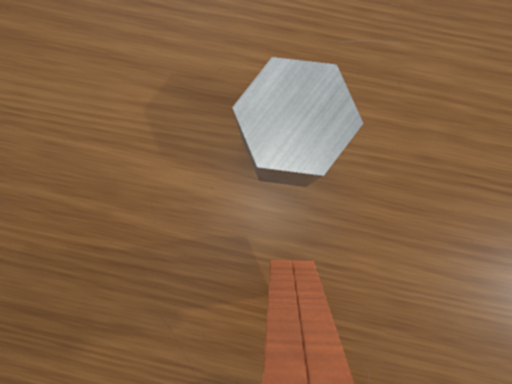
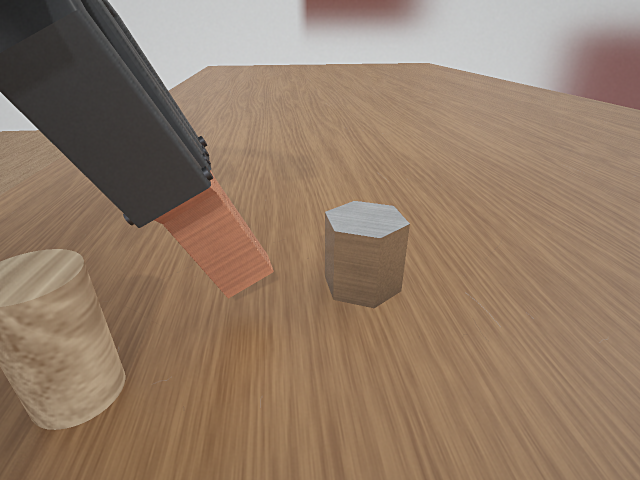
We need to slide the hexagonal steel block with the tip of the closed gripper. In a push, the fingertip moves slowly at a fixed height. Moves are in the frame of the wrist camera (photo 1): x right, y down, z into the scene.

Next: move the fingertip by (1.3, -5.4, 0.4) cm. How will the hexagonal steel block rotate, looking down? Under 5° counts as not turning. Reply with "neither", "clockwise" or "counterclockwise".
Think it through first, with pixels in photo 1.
The push goes from (290, 287) to (326, 134).
In photo 1, it goes mostly up.
The center of mass is at (291, 132).
The push's line passes right of the center of mass.
Pushing up, right of the center of mass, turns it counterclockwise.
Answer: counterclockwise
